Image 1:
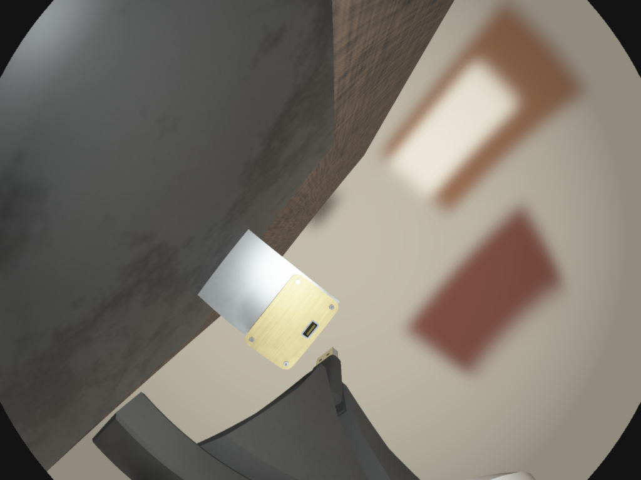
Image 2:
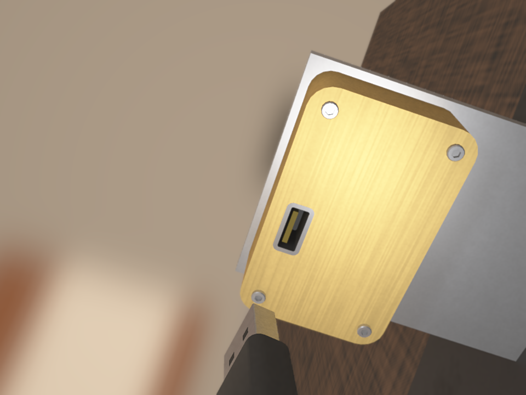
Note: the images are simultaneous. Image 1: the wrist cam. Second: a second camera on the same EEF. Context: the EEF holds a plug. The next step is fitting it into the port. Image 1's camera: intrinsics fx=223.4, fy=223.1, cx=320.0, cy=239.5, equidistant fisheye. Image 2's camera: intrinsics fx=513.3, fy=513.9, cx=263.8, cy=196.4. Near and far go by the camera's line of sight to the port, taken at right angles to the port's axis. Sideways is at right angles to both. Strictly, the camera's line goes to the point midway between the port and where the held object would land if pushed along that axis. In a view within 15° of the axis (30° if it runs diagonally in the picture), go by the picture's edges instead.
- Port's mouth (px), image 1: (310, 329)
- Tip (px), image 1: (327, 355)
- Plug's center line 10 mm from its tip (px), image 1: (326, 363)
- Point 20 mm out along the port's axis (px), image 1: (313, 337)
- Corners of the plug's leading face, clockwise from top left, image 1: (316, 358), (332, 346), (338, 351), (322, 364)
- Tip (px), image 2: (249, 334)
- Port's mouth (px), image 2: (293, 229)
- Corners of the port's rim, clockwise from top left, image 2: (291, 206), (310, 212), (294, 251), (276, 246)
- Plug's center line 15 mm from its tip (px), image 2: (252, 385)
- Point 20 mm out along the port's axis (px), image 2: (289, 271)
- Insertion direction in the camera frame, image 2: [0.09, -0.41, 0.91]
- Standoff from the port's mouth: 45 mm
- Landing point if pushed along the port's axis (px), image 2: (269, 221)
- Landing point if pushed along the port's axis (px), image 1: (316, 334)
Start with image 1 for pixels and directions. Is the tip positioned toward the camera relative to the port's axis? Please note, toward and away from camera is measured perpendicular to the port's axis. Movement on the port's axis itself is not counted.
No
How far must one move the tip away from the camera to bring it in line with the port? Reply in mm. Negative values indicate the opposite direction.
-6
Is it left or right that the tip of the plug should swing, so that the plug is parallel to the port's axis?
Left
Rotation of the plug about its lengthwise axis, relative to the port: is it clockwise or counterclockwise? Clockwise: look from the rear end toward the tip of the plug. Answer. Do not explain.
Clockwise
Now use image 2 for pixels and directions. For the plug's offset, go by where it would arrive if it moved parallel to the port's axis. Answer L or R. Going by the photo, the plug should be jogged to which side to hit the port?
R
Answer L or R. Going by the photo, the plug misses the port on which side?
L
